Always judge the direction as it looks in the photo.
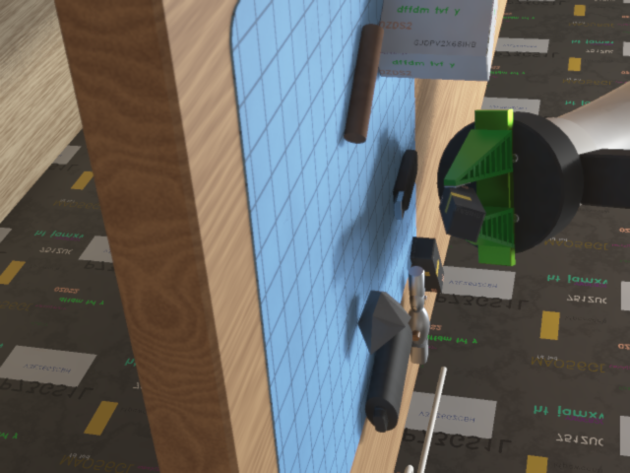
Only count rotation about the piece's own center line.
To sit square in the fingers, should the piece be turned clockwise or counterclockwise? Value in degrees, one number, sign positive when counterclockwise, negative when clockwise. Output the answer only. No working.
19
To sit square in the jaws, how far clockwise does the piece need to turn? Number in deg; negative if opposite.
-19
